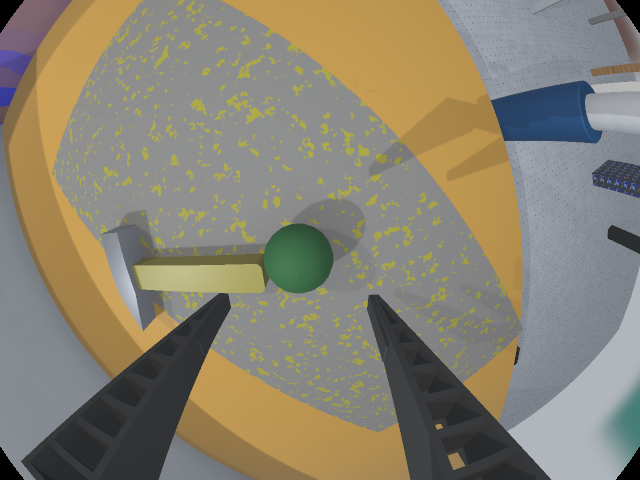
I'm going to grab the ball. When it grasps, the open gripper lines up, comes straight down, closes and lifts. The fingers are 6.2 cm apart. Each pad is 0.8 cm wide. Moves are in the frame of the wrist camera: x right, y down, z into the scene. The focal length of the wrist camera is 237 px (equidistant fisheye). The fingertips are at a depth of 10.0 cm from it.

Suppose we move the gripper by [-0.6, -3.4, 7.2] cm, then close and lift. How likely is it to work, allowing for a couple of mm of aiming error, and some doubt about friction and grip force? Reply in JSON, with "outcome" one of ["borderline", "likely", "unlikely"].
{"outcome": "unlikely"}
